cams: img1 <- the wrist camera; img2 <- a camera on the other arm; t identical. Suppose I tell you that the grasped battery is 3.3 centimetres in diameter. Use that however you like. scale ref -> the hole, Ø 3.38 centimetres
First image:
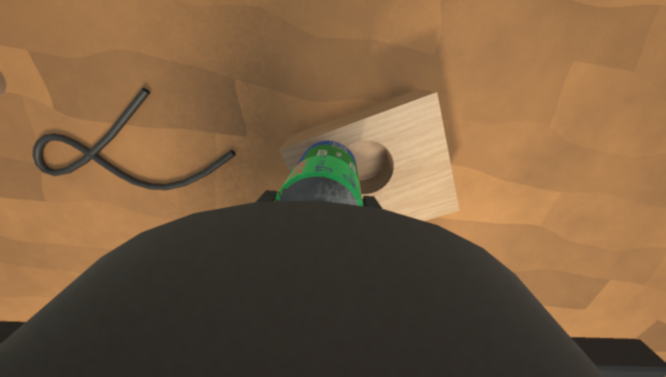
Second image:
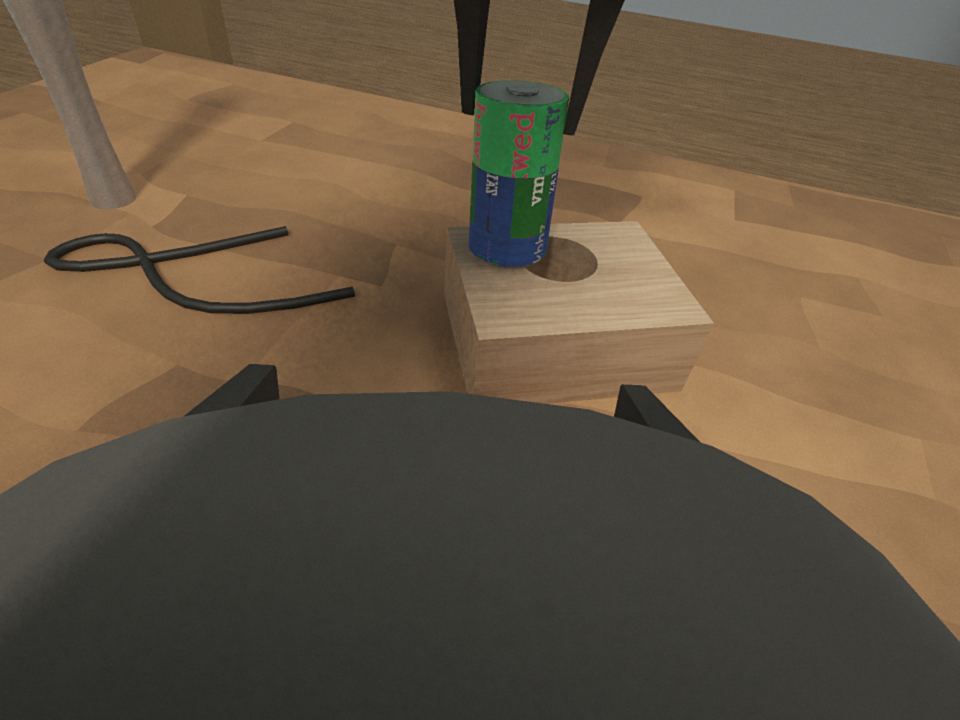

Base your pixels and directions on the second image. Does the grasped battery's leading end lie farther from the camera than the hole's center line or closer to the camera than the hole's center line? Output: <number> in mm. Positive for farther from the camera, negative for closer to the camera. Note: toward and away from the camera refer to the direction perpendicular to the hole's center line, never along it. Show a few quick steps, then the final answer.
The second image: tip at (507,247), hole at (557,258)
The first image: tip at (328,168), hole at (365,168)
Let g be the gap along the axis, d the offset away from the second image's camera, and s the offset to the right in the second image
s ≈ -21.6 mm
In the second image it looks 0.6 mm out along the axis: 0.85 g + 0.53 d + 0.03 s = 0.6
In the first image it looks -6.6 mm out along the axis: 0.36 g - 0.88 d + 0.31 s = -6.6
Solving: g = 1.2 mm, d = 0.4 mm
=> 0.4
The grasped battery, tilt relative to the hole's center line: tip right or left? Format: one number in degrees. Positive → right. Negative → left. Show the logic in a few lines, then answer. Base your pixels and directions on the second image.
Tip at (507,247)
50 mm back along its center line: (519,124)
If it were straight, that would be at (523,127)
The difference has a component of 4.8 px left
At about 2.76 px/mm, that's 4.8 / 2.76 = 1.7 mm
Its back end leans asin(1.7 / 50) = 2° that way, so its tip points right
=> 2
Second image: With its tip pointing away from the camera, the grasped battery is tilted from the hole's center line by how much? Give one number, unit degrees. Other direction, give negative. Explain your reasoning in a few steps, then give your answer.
If it were straight, the grasped battery would be seen about 58° from end-on
It's seen about 62° from end-on
Its back end leans 62 - 58 = 4° farther from the camera, so its tip points closer to the camera
=> -4
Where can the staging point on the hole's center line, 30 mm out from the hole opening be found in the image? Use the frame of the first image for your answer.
(371,189)
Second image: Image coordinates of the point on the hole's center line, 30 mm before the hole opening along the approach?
(571,191)
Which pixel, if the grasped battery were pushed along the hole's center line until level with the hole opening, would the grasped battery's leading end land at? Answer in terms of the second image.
(507,249)
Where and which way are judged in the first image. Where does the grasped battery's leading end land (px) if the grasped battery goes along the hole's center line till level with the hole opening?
(328,167)
